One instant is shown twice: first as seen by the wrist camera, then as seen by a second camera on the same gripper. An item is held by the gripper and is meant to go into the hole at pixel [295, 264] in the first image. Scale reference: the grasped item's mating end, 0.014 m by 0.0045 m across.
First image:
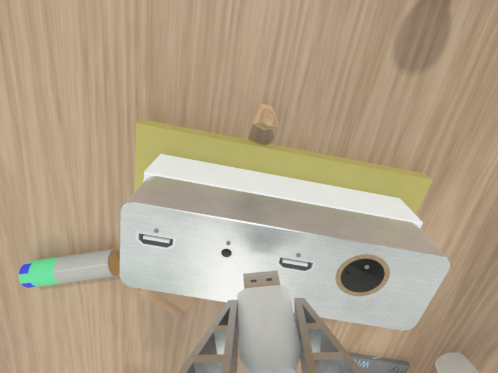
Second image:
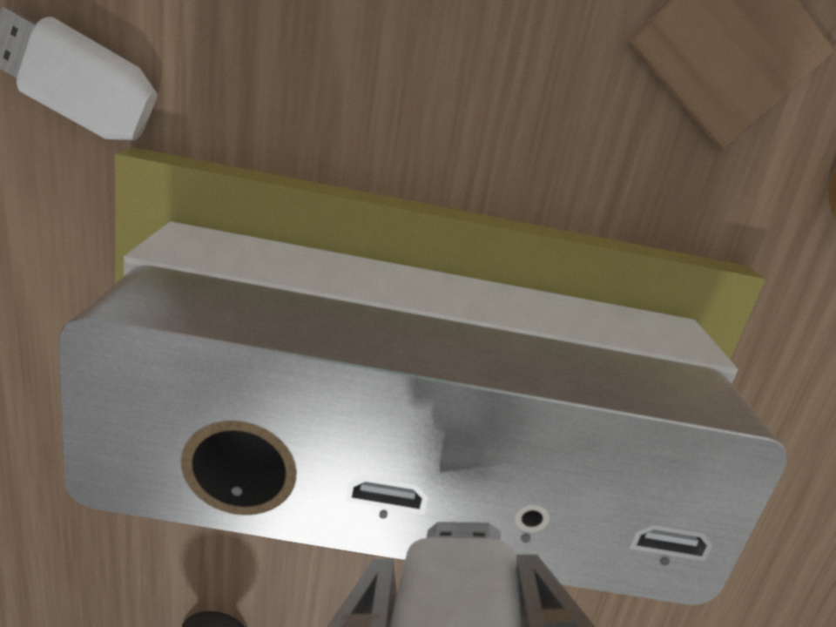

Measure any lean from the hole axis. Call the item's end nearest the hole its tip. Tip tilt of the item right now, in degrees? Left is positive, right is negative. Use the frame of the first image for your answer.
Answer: +4°
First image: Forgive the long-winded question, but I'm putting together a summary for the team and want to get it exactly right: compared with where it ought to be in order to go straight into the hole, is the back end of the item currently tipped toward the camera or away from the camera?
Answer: Away
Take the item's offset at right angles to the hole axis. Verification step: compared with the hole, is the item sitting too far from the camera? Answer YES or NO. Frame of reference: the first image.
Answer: NO
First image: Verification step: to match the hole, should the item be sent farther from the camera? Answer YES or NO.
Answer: YES
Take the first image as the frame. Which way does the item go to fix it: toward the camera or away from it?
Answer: Away from the camera, 3.2 mm.
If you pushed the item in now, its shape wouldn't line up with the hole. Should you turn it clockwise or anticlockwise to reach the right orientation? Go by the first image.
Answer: Turn it clockwise.
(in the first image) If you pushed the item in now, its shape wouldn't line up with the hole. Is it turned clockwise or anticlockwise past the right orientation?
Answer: It's turned anticlockwise past it.
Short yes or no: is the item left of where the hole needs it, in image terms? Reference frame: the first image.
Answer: Yes
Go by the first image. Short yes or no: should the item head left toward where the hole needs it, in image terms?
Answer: No
